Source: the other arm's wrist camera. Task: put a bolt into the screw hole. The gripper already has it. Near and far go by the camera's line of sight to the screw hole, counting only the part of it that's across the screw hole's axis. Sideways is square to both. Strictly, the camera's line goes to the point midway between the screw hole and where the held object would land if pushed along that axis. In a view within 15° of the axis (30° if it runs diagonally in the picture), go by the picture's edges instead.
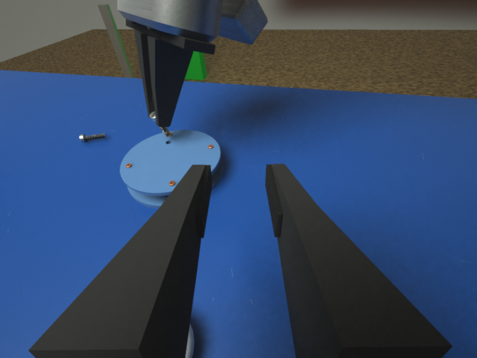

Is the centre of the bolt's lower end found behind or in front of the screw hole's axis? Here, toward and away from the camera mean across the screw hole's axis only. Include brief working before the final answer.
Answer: Tip at [168, 135], screw hole at [168, 142]
Gap along the axis ≈ 4.7 mm
Pushed straight in, it lands at [169, 139]
Its miss has a component of 2.2 px away from the viewer
Scale that way ≈ 0.57 px/mm
Offset = 2.2 / 0.57 = 3.9 mm
Answer: Behind
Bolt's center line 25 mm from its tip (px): [154, 114]
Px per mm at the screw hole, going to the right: 1.1
